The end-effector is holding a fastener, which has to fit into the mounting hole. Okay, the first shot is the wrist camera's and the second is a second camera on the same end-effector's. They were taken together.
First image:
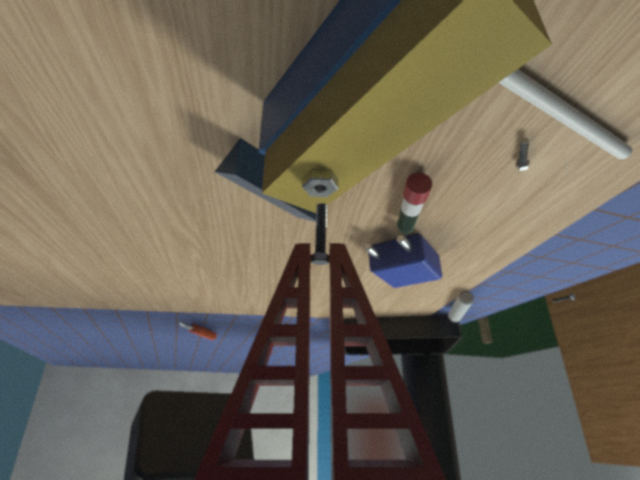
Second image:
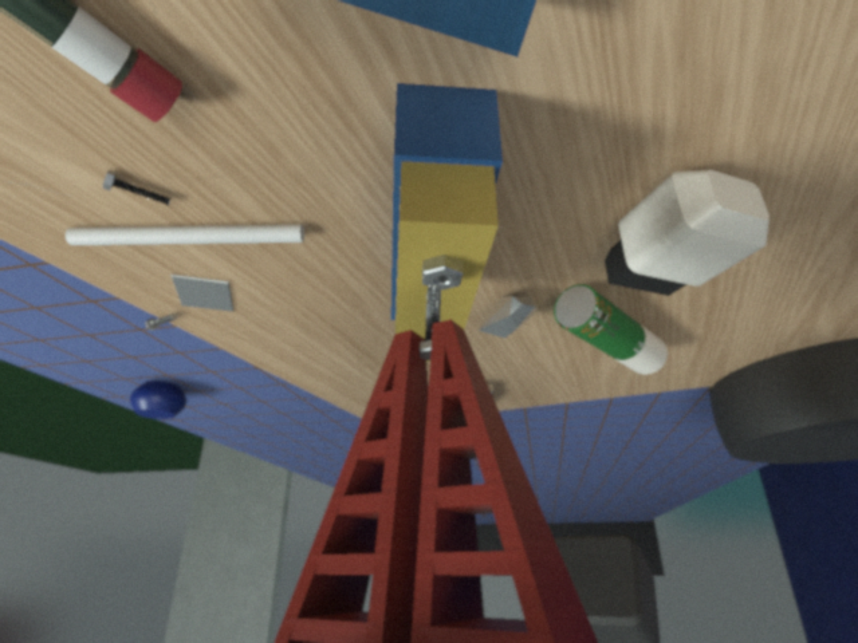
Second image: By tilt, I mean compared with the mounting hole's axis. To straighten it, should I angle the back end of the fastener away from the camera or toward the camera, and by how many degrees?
Away from the camera, 7 degrees
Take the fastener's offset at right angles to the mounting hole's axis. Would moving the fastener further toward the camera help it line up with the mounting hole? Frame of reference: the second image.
No
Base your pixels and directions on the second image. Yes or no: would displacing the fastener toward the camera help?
No
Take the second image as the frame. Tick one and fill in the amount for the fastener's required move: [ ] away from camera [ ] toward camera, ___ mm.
Away from camera, 2.1 mm
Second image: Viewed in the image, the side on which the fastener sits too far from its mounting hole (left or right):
Left
